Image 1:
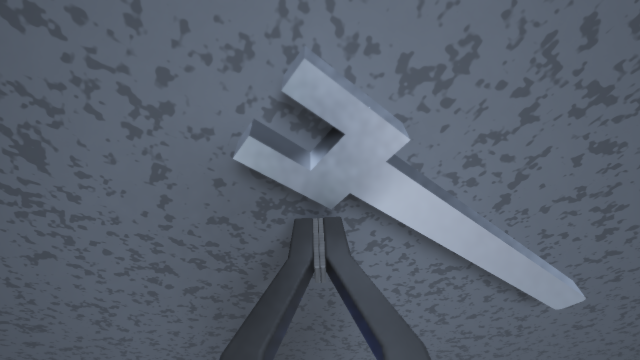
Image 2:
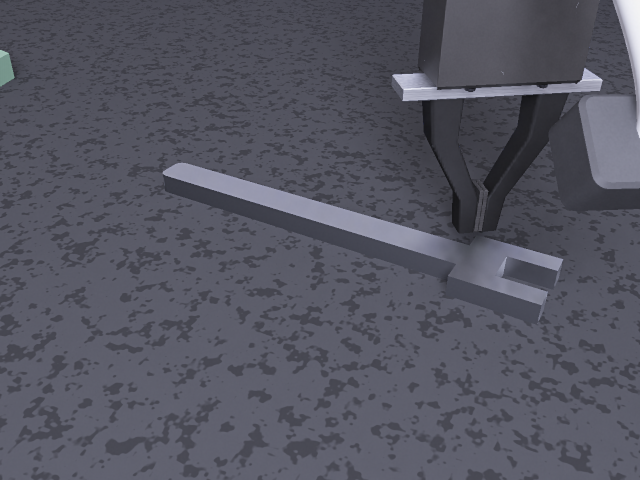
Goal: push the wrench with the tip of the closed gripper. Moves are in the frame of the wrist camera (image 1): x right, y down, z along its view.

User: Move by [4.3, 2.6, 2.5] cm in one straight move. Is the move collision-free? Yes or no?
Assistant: Yes
